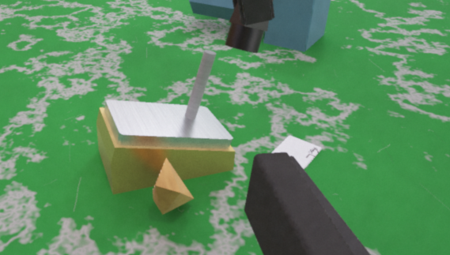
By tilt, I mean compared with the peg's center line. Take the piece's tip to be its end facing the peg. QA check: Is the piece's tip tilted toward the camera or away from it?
The tip is tilted 11° toward the camera.
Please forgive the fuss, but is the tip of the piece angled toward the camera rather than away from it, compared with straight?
Yes
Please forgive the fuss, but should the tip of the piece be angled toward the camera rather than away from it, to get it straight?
No
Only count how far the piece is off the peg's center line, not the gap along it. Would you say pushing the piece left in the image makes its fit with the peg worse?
No
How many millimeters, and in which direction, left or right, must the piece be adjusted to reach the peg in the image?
15.5 mm, left
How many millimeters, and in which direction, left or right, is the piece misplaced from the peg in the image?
15.5 mm, right
